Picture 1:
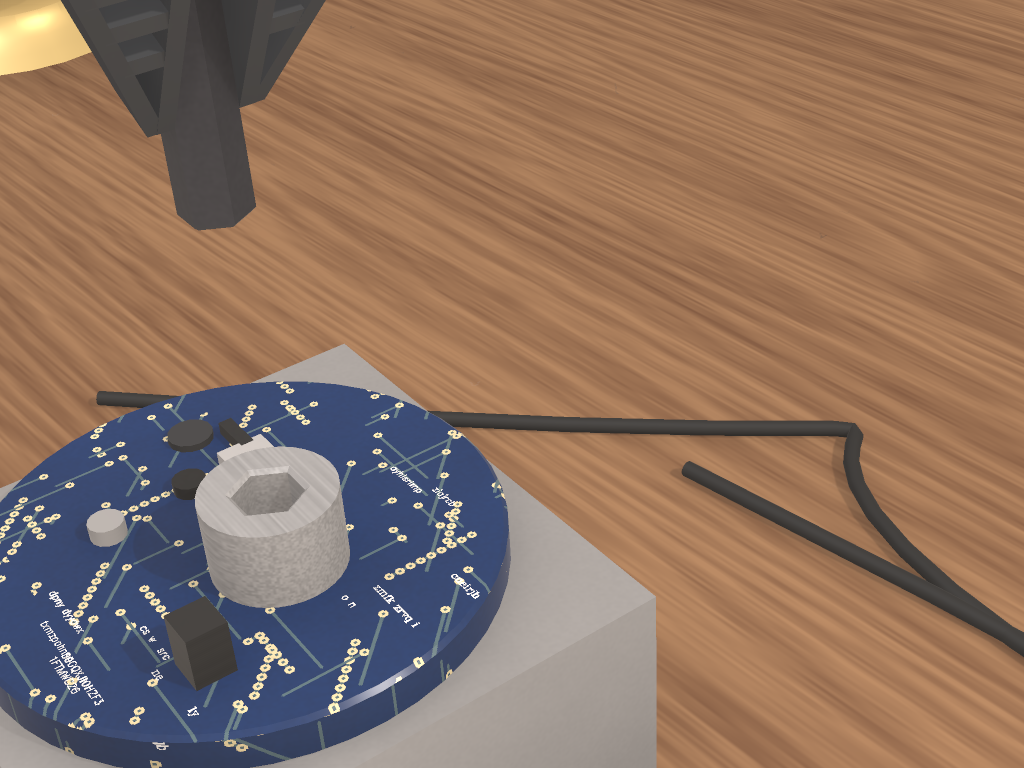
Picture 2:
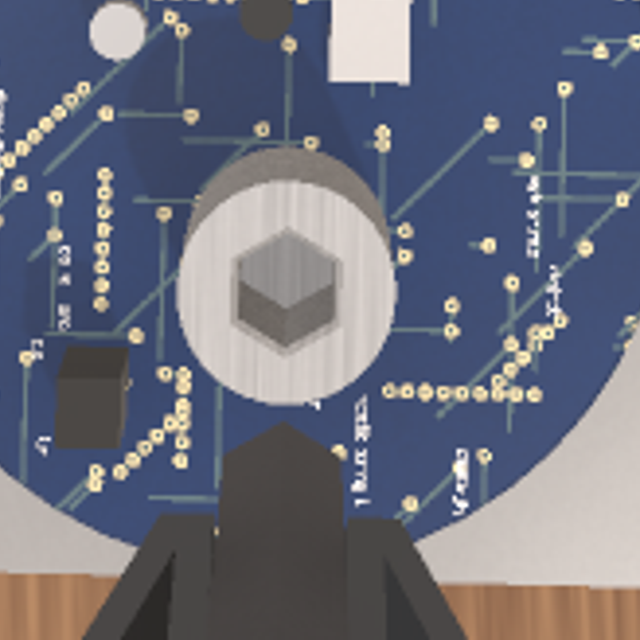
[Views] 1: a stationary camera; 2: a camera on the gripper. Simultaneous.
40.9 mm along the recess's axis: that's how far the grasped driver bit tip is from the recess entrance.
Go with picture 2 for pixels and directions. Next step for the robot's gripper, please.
It's lined up and straight, so slide it straight in.
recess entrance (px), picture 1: [267, 490]
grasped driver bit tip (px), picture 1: [217, 214]
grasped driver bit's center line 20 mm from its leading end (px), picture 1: [187, 52]
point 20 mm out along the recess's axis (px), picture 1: [244, 363]
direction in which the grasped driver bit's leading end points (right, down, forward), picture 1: [0.06, 0.82, 0.56]
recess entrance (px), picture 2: [286, 292]
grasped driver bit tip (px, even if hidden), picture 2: [281, 487]
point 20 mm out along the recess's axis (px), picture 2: [284, 375]
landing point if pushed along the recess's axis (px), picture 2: [286, 293]
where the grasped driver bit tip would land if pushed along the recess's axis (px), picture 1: [267, 490]
